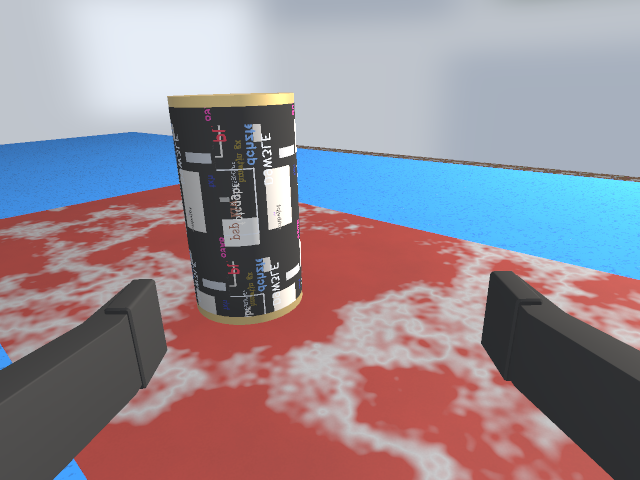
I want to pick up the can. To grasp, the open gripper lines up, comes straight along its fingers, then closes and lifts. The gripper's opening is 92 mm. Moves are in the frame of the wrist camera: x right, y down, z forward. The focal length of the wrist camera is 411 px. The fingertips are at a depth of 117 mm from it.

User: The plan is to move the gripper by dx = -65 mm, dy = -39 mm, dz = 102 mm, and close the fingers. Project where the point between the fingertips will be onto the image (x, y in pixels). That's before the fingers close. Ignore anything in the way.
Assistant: (199, 205)

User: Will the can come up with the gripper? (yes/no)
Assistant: no

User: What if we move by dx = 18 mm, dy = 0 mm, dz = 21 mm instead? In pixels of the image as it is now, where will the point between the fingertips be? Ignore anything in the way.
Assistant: (377, 301)

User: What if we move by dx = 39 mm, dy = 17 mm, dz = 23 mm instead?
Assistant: (435, 351)
